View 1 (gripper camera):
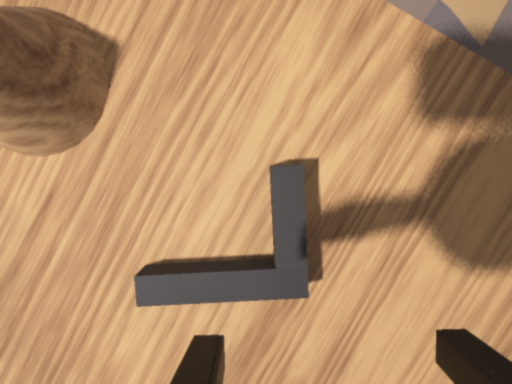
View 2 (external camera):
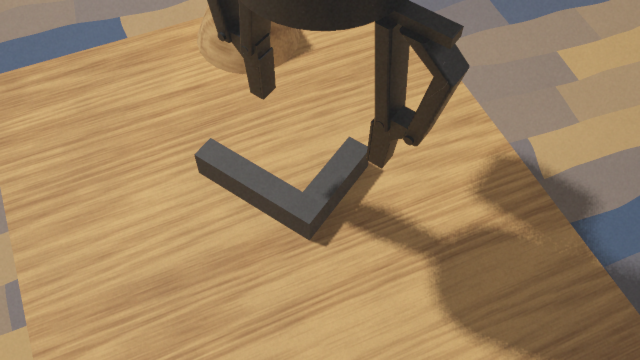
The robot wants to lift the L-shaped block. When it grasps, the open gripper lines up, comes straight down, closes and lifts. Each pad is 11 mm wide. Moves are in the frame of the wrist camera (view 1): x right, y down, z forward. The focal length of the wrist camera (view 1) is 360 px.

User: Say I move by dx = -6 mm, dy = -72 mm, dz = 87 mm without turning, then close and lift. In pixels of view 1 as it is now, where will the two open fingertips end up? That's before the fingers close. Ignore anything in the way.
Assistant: (227, 150) and (345, 147)

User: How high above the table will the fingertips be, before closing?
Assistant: 7 mm

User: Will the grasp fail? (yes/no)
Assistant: yes

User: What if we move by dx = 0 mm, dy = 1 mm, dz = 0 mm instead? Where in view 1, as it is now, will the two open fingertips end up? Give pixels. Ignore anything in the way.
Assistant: (224, 353) and (435, 348)

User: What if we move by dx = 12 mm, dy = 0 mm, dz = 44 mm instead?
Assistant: (261, 307) and (412, 303)
